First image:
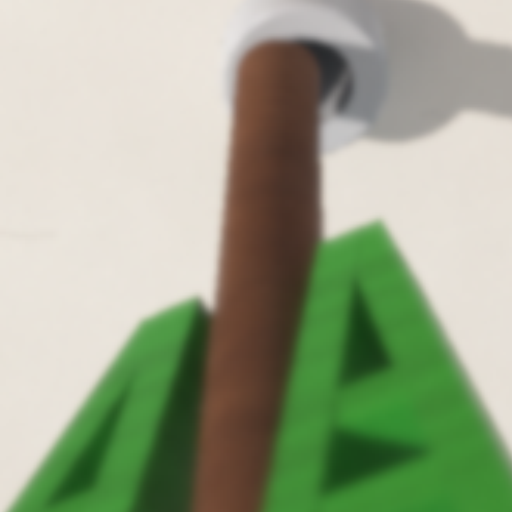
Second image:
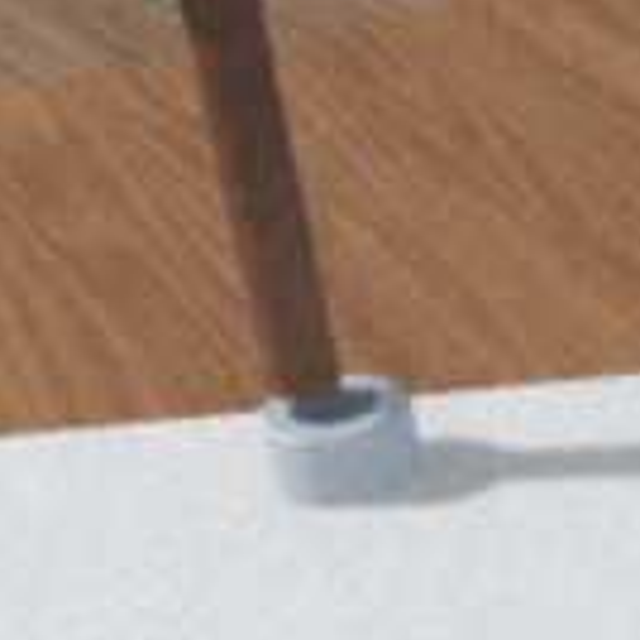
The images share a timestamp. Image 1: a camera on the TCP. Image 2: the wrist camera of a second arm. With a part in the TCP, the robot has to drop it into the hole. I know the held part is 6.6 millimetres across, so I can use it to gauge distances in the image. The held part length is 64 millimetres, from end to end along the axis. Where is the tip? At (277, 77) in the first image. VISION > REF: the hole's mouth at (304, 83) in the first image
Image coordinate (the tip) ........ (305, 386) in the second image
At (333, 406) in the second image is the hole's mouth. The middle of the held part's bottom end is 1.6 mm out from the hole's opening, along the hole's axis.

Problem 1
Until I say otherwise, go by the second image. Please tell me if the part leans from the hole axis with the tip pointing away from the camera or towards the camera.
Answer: Towards
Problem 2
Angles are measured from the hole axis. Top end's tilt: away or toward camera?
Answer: away
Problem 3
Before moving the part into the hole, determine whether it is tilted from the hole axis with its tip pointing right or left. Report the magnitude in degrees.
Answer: 0 degrees
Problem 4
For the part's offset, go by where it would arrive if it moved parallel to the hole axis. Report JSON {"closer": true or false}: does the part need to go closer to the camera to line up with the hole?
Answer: {"closer": true}
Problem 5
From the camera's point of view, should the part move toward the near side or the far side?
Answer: Toward the near side.
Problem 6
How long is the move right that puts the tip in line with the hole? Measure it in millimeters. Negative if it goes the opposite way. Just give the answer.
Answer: 2
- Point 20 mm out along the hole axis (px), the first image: (307, 204)
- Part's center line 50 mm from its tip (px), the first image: (265, 452)
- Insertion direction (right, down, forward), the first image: [-0.10, -0.32, 0.94]
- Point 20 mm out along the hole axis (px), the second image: (286, 187)
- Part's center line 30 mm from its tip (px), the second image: (229, 45)
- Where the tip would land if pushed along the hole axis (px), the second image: (308, 403)
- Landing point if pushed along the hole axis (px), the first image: (277, 68)
